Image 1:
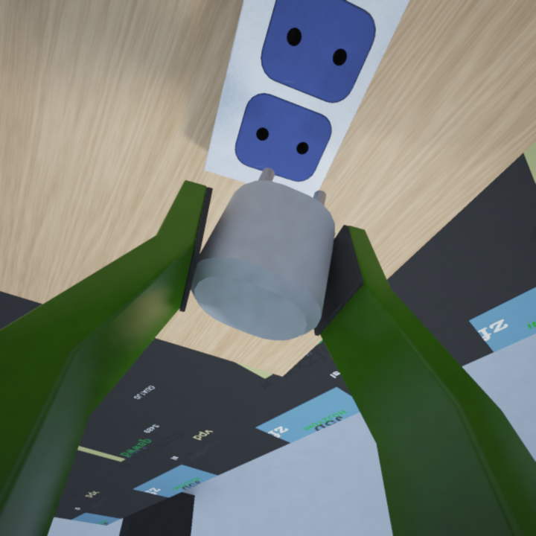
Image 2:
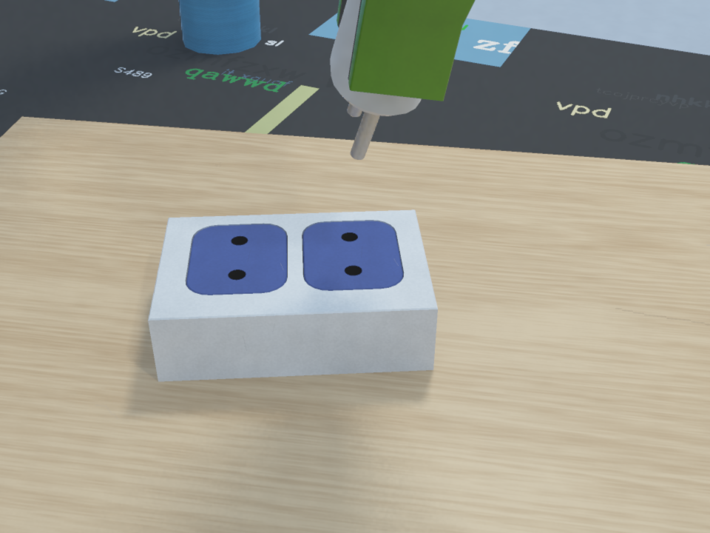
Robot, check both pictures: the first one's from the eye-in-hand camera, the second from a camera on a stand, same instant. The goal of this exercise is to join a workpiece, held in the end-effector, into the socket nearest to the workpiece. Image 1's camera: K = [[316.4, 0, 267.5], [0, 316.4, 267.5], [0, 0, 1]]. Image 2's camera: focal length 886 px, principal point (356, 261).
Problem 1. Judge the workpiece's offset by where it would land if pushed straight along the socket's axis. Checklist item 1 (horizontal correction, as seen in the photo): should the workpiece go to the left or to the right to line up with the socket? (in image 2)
Left
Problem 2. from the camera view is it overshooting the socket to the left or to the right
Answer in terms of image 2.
to the right
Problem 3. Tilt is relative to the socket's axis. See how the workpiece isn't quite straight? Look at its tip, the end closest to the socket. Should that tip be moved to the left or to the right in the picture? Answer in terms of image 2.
Right
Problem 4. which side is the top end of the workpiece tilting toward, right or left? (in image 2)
right
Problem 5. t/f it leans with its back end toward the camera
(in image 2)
true
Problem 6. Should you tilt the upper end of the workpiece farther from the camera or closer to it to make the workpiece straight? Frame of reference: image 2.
farther
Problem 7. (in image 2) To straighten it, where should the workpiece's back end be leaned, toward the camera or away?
It should be leaned away from the camera.
